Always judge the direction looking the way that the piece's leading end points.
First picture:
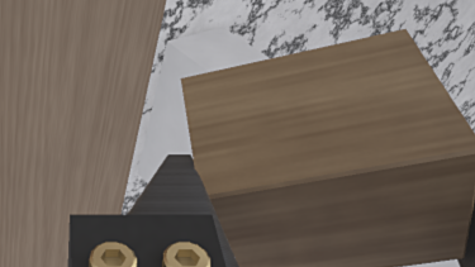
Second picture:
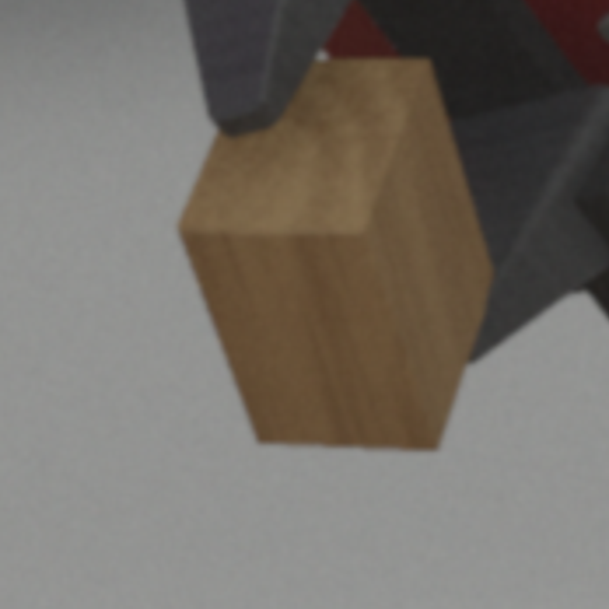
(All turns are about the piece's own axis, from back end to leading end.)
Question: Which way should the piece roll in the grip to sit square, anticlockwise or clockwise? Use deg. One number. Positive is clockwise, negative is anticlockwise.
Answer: 18
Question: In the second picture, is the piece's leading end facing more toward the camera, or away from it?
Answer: toward
